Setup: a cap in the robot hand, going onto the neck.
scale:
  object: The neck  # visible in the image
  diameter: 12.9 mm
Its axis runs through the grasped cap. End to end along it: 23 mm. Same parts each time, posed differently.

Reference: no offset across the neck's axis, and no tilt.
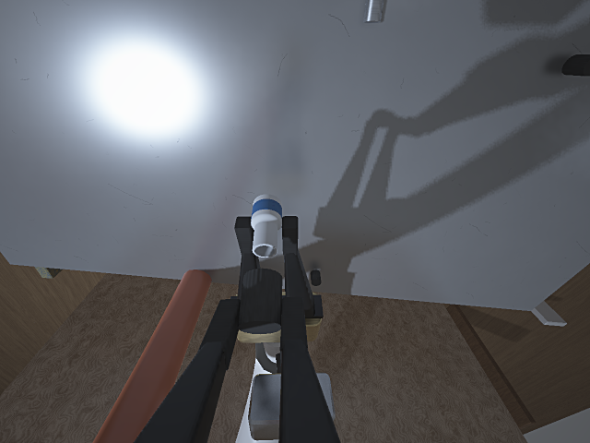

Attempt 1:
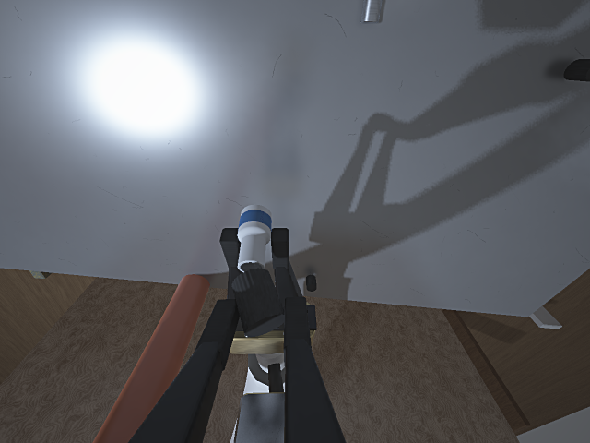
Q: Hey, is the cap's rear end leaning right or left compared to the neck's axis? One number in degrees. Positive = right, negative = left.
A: +21
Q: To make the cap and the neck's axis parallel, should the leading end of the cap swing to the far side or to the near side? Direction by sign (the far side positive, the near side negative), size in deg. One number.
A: -5
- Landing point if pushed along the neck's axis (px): [252, 270]

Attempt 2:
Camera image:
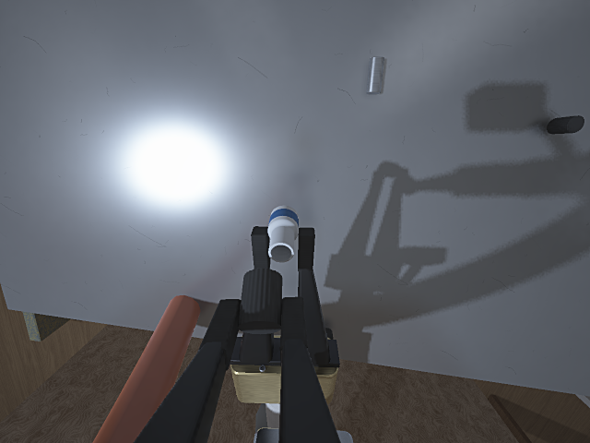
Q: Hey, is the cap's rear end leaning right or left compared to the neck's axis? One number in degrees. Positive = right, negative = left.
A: +5
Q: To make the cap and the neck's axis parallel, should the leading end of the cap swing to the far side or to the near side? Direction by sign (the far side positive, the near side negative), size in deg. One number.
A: +17
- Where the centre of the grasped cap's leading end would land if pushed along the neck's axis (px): [265, 262]

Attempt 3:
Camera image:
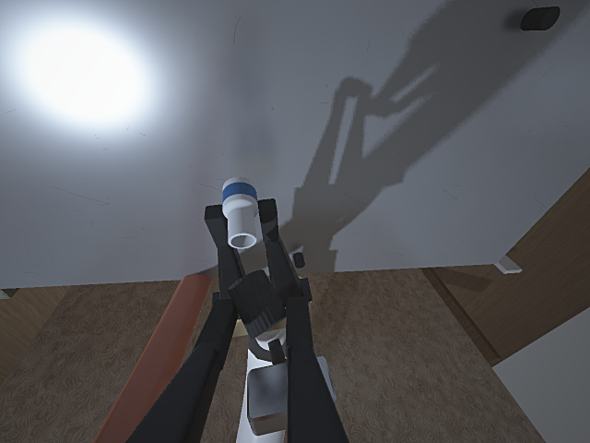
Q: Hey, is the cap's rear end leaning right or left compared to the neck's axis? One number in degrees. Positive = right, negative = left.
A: +23
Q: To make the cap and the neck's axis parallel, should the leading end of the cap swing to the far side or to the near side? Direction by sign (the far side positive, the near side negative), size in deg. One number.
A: +8
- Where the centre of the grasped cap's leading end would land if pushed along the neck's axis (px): [244, 253]

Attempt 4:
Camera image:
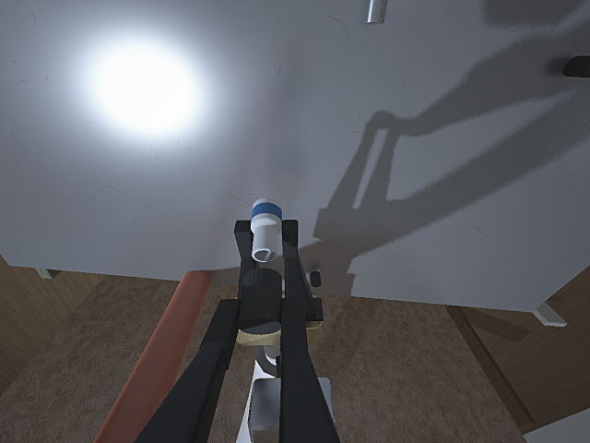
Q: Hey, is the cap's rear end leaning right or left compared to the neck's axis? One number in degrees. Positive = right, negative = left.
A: 0
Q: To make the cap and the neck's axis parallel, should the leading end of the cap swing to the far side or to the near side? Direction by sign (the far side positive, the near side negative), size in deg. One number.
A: -4
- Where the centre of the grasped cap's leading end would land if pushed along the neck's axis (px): [264, 256]

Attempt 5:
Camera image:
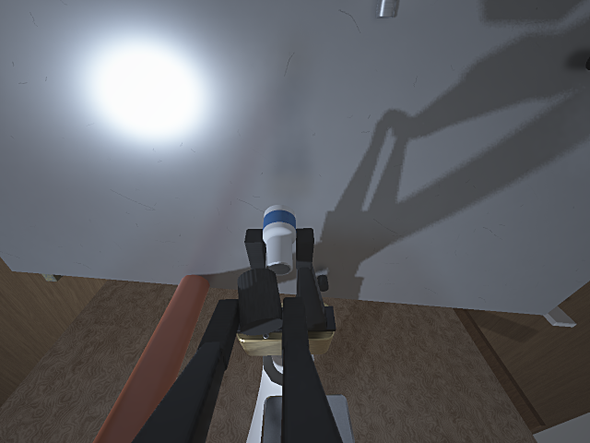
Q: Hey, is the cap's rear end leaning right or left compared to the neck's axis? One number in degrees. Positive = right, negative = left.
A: +10
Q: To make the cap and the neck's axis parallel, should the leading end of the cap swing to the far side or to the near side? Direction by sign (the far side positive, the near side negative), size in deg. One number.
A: -3
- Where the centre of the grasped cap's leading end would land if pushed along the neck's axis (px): [257, 274]

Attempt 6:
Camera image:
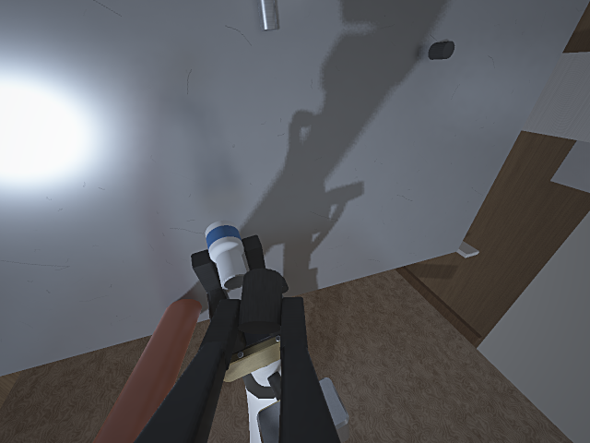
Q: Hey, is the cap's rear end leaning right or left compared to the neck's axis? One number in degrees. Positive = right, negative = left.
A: -21
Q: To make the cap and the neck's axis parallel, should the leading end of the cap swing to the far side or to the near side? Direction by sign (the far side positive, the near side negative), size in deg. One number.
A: +1
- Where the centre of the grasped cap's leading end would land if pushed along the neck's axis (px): [261, 271]
